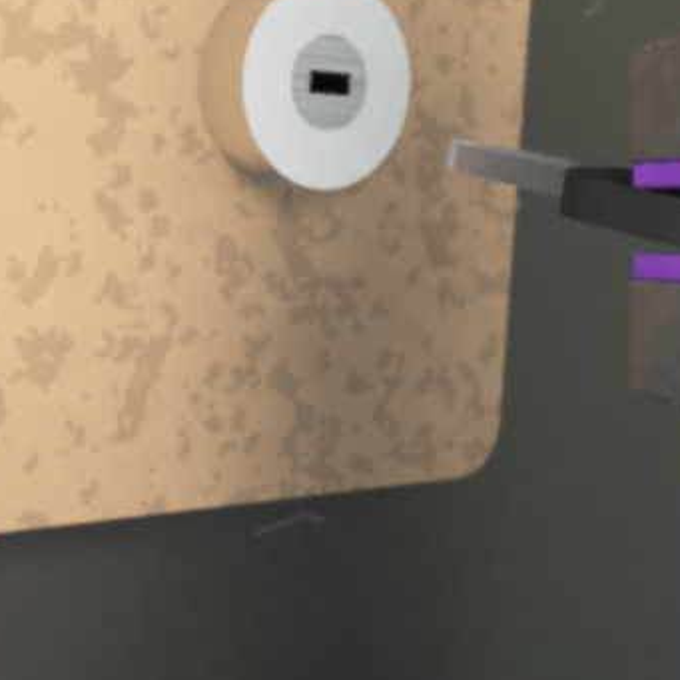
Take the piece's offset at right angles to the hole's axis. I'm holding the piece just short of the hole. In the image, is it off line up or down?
down
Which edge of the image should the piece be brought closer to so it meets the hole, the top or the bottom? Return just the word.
top
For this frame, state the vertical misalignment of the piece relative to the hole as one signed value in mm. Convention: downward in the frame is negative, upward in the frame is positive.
-6.7 mm
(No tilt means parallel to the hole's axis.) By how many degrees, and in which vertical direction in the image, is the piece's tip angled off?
6° up
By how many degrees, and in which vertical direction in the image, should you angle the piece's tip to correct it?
6° down
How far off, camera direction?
18.6 mm too close to the camera.
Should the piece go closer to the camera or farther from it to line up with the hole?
Farther
